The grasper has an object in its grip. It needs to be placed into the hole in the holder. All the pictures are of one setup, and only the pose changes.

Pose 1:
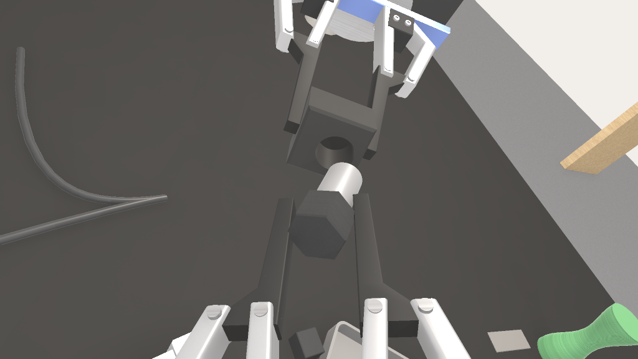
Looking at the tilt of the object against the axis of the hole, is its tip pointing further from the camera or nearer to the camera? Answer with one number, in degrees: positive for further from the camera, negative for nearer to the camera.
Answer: 2
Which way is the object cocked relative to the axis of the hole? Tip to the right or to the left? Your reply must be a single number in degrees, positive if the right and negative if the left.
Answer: 16
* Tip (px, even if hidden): (345, 176)
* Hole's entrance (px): (335, 153)

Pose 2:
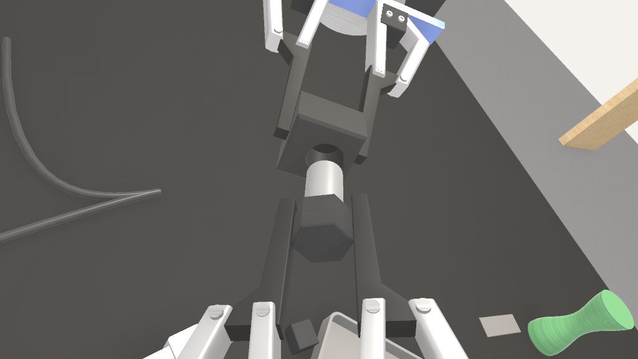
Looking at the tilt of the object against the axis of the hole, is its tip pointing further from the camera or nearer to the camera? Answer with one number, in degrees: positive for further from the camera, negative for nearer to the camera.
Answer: 0
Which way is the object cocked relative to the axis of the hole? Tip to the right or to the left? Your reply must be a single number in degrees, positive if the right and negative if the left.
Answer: 0
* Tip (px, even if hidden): (324, 173)
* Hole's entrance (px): (325, 160)
